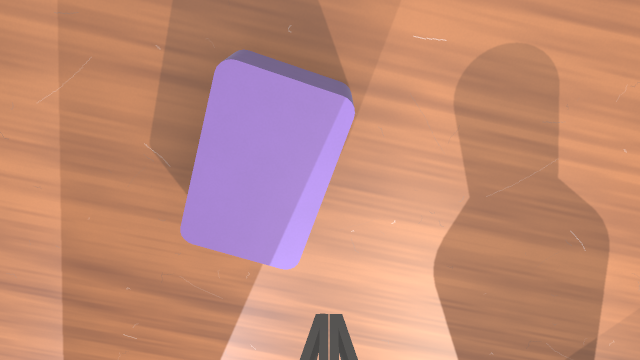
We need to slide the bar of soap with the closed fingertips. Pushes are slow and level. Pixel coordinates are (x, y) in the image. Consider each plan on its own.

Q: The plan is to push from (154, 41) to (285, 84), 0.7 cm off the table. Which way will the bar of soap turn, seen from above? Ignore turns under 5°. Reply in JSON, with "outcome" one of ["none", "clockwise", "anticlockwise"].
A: {"outcome": "clockwise"}

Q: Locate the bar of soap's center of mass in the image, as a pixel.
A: (265, 164)

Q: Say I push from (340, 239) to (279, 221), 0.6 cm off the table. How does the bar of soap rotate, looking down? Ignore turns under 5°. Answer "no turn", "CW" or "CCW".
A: CW

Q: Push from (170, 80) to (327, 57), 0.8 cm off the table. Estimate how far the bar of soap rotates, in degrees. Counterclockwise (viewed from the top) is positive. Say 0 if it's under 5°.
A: -35

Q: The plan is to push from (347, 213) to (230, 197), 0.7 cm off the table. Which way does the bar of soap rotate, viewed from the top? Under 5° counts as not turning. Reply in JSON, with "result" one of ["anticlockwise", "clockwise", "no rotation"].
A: {"result": "clockwise"}
